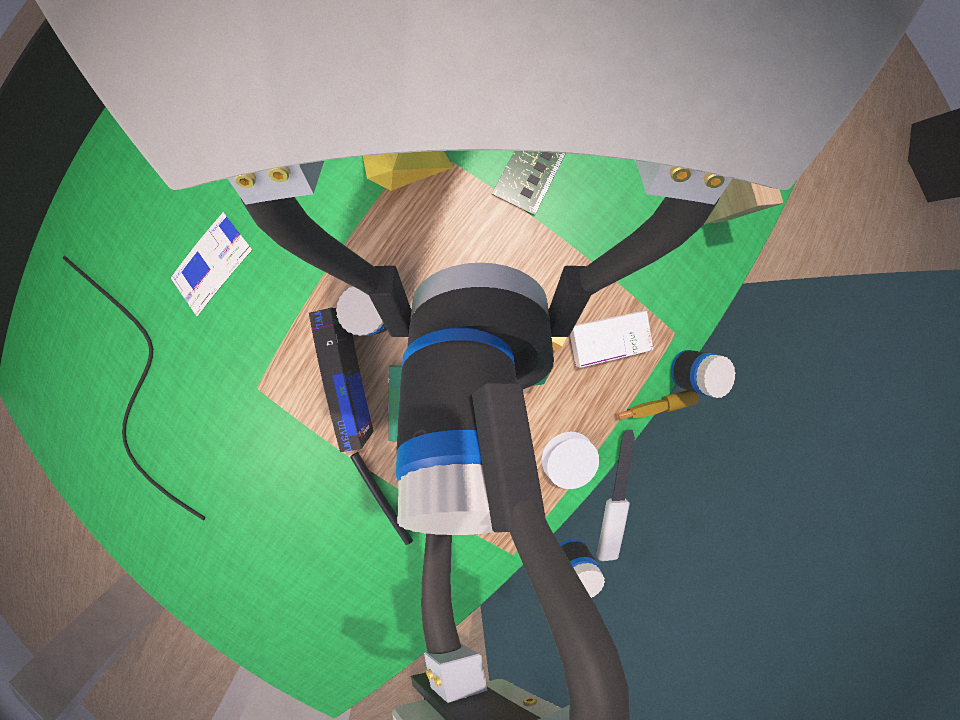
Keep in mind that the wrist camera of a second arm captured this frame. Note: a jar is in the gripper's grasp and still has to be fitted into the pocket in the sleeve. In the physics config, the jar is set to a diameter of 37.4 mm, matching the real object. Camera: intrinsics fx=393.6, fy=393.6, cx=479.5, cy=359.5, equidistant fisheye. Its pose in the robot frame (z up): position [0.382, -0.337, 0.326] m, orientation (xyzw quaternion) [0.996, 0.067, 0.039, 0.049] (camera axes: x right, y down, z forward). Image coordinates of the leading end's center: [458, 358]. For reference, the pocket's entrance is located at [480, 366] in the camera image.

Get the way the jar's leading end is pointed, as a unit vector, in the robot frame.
[-0.11, 0.75, -0.65]
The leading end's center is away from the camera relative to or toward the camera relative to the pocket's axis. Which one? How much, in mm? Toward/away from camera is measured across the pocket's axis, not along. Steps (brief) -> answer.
Leading end at [458, 358], pocket at [480, 366]
Gap along the axis ≈ 2.0 mm
Pushed straight in, it lands at [458, 353]
Its miss has a component of 12.9 px toward the camera
Scale that way ≈ 1.36 px/mm
Offset = 12.9 / 1.36 = 9.5 mm
So: 9.5 mm toward
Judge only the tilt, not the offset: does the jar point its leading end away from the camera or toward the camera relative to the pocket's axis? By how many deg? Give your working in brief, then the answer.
If it were straight, the jar would be seen about 61° from end-on
It's seen about 55° from end-on
Its rear end leans 61 - 55 = 6° toward the camera, so its leading end points away from the camera
So: 6° away
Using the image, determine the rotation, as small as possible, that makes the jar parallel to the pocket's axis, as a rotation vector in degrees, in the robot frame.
[6, -1, -2]
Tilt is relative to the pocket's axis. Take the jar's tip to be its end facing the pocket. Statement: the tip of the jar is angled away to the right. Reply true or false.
false
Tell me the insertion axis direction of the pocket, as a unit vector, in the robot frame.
[-0.07, 0.82, -0.57]
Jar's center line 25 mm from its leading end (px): [459, 425]
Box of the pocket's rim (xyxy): [421, 335, 538, 390]
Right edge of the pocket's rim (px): [538, 367]
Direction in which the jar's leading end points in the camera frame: [-0.05, -0.82, 0.57]
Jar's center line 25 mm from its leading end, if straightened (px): [456, 429]
